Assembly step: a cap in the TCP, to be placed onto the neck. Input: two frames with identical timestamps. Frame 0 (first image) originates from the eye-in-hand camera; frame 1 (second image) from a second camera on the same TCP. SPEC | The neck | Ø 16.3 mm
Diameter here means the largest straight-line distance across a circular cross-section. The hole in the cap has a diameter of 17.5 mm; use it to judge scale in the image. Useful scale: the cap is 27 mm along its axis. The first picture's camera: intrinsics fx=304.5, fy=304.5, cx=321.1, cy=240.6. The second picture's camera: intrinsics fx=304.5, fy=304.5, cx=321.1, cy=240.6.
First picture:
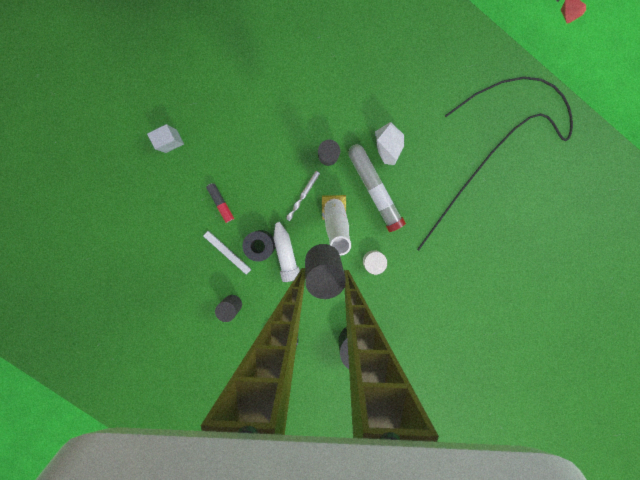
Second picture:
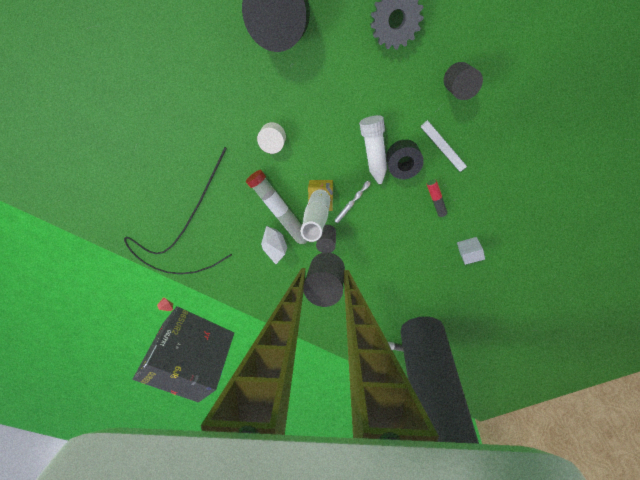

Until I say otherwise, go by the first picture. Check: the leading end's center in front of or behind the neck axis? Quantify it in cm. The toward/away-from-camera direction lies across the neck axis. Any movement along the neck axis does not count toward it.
In front, 1.06 cm

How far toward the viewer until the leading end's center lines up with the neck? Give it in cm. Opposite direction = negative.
-1.06

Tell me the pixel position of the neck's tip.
[340, 246]

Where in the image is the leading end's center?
[322, 259]

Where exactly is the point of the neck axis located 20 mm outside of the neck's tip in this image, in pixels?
[342, 257]

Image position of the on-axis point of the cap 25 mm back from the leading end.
[325, 280]

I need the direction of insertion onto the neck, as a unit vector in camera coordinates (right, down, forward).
[-0.01, -0.40, 0.92]

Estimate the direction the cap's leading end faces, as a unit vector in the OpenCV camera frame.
[-0.05, -0.41, 0.91]

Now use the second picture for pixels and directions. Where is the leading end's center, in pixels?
[327, 268]

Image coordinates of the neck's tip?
[311, 231]

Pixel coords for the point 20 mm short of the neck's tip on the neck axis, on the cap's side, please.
[308, 242]

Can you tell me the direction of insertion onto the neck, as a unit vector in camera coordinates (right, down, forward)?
[0.07, -0.38, 0.92]

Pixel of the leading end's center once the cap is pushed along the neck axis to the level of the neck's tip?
[330, 243]

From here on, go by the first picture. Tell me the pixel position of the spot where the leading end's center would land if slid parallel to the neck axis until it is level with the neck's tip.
[321, 235]

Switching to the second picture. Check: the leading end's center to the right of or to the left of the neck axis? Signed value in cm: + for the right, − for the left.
1.57
